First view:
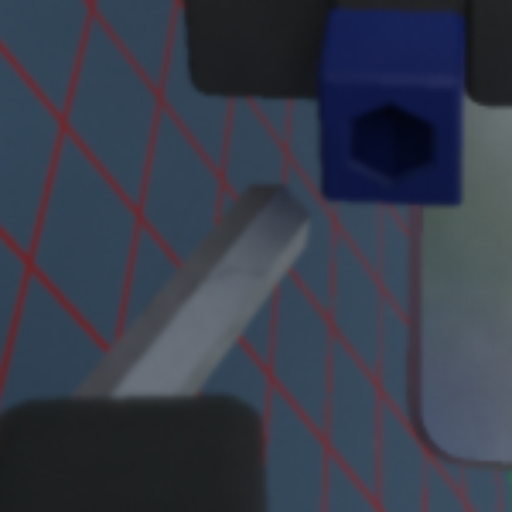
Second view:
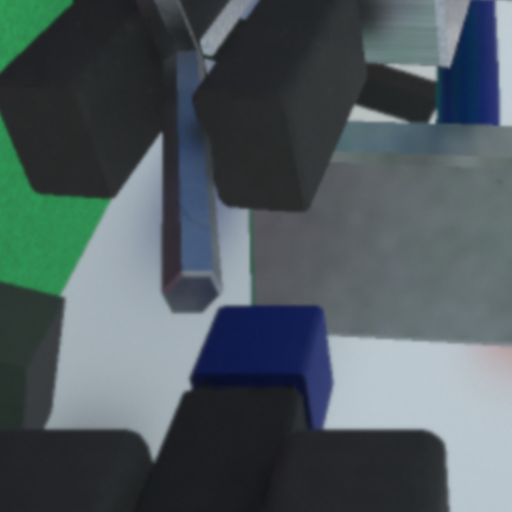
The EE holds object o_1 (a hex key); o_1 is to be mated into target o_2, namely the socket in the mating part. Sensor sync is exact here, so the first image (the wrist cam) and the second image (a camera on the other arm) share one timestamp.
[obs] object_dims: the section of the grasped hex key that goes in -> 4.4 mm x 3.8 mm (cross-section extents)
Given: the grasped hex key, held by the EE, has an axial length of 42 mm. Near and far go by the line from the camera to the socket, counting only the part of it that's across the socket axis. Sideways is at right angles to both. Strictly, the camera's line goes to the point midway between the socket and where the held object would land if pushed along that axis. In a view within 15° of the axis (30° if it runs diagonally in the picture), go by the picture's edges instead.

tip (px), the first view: (280, 212)
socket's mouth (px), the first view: (390, 145)
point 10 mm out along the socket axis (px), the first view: (378, 285)
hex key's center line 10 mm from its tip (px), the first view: (182, 335)
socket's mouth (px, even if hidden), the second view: (278, 343)
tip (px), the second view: (192, 294)
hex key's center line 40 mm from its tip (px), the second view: (183, 60)
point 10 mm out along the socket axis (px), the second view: (308, 249)
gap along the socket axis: 0.9 mm
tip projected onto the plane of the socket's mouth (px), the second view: (188, 303)
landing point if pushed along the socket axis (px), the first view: (282, 200)

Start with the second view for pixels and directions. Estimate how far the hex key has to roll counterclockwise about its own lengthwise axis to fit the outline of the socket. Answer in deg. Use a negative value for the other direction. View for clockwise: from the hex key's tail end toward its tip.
+11

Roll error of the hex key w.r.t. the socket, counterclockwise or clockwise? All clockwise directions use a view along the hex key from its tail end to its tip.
clockwise

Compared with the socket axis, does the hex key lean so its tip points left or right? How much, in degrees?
right, 18 degrees

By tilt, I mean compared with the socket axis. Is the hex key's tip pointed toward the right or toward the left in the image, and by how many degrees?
Toward the right, 18°

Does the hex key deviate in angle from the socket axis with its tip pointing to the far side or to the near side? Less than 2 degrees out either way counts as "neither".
near side

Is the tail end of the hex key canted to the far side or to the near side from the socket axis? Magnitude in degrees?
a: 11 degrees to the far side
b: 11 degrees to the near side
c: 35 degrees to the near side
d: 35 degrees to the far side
a

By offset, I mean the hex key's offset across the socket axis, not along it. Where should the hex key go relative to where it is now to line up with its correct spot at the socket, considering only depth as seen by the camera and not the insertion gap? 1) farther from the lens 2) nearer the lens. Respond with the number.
1

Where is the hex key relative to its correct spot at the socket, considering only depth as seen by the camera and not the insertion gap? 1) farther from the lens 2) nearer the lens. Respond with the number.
2
